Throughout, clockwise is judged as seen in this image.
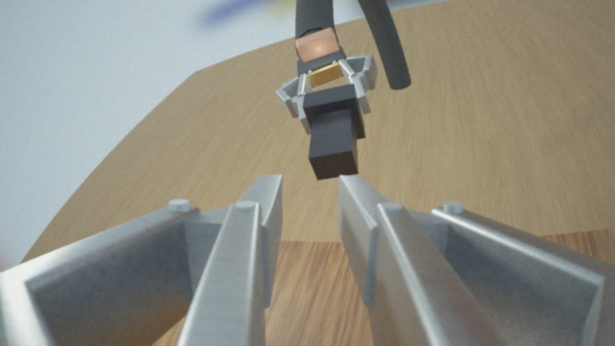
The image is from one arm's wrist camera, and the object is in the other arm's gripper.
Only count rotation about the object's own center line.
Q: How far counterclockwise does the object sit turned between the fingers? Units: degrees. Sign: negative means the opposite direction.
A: -4
